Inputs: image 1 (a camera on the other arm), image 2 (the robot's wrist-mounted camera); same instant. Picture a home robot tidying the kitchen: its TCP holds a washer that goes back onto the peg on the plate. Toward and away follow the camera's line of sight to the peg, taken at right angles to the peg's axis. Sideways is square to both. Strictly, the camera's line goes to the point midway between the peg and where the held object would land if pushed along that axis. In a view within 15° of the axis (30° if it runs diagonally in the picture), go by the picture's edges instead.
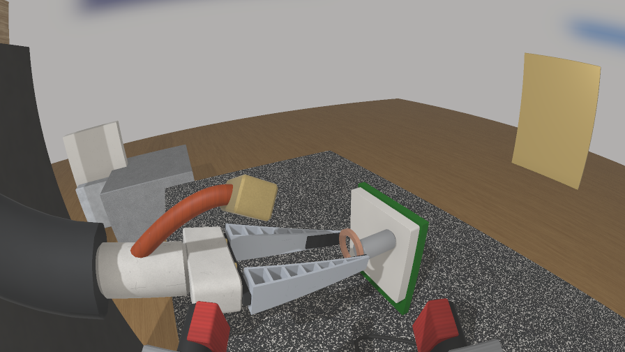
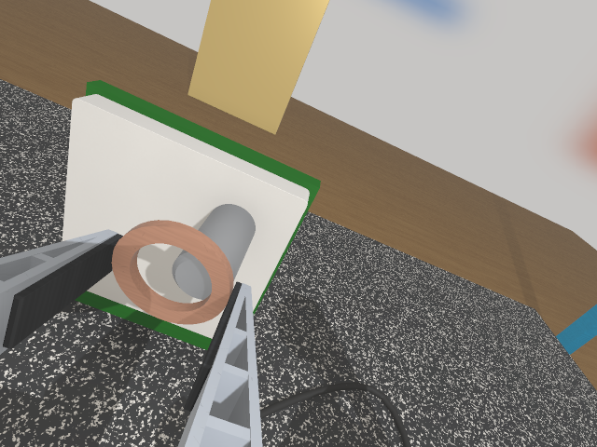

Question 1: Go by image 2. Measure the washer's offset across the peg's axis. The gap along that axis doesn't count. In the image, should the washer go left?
No
